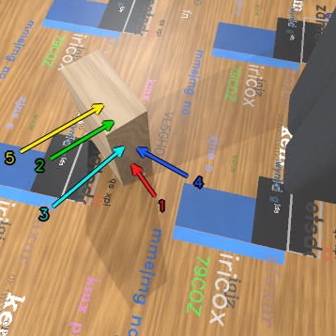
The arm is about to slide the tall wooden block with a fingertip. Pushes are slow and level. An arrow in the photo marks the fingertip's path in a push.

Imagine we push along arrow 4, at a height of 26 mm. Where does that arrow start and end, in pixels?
From (186, 175) to (138, 149)

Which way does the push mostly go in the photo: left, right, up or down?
left

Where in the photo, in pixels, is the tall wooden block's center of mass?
(112, 124)

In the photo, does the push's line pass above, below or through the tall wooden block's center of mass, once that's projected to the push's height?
Through it

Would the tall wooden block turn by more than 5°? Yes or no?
No
